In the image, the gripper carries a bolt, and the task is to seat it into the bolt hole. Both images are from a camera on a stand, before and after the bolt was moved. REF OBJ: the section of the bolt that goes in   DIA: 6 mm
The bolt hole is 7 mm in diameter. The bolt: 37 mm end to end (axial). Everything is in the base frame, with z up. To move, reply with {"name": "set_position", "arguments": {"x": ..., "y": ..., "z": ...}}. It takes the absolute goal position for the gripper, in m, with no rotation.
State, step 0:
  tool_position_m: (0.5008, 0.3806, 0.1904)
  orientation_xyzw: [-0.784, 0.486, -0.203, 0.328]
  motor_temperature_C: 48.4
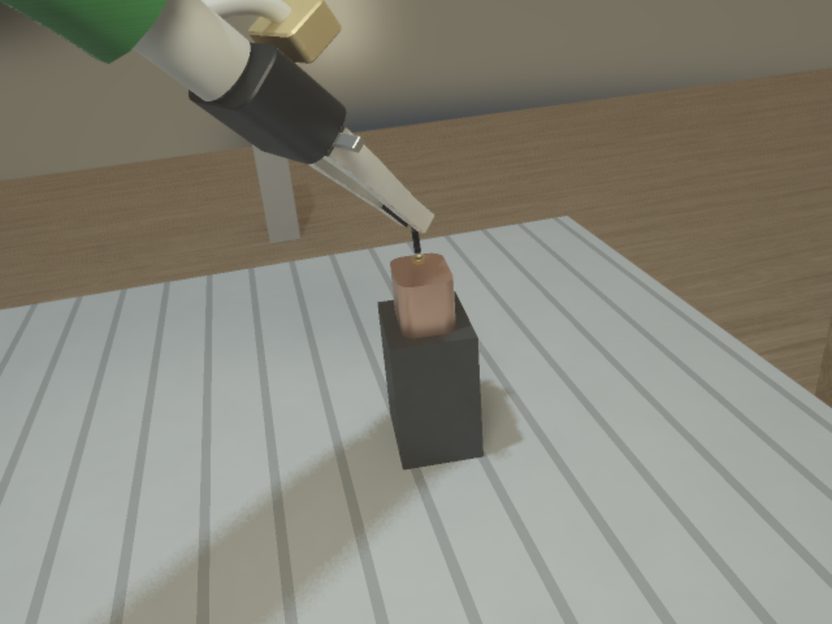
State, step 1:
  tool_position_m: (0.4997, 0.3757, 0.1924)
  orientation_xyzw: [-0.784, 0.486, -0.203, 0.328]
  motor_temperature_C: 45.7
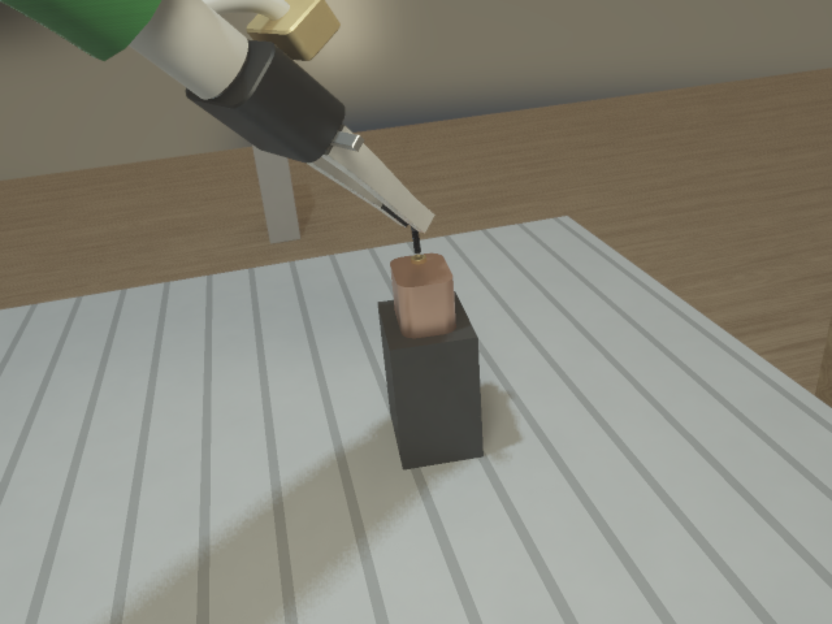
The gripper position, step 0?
(0.5008, 0.3806, 0.1904)

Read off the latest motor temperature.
45.7 C
